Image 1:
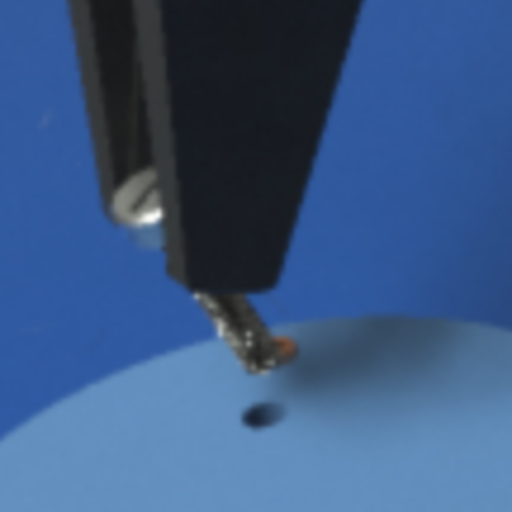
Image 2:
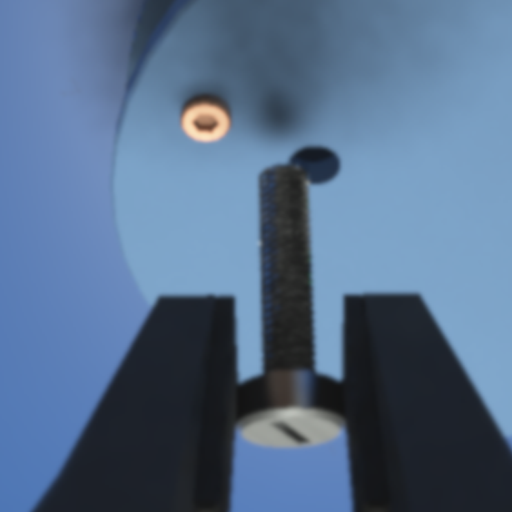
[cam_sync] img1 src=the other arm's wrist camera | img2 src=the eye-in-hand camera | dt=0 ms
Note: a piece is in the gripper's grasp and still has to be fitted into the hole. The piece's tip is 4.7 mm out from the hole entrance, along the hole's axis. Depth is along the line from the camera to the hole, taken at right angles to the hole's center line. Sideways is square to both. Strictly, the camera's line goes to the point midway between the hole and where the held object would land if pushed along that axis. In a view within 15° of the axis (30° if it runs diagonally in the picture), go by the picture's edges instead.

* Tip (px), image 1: [264, 361]
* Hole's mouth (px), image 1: [264, 414]
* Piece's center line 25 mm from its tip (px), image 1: [153, 197]
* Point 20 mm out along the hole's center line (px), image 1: [217, 265]
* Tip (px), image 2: [283, 176]
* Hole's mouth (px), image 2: [314, 165]
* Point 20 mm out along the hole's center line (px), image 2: [319, 316]
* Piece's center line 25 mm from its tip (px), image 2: [290, 424]
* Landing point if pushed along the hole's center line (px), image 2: [283, 144]
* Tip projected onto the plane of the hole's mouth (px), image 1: [274, 394]

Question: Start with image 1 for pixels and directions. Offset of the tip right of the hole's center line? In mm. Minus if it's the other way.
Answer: 1.8

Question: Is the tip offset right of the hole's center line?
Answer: Yes

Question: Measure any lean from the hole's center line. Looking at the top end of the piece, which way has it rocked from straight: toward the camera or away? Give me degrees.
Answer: Toward the camera, 6°

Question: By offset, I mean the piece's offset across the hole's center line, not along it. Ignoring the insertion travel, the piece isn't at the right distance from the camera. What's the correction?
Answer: Bring it closer to the camera.

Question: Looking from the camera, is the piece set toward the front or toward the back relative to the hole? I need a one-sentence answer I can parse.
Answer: It is set toward the back.

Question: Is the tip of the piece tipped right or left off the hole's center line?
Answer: Right

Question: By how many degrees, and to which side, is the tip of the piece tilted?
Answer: 14° to the right
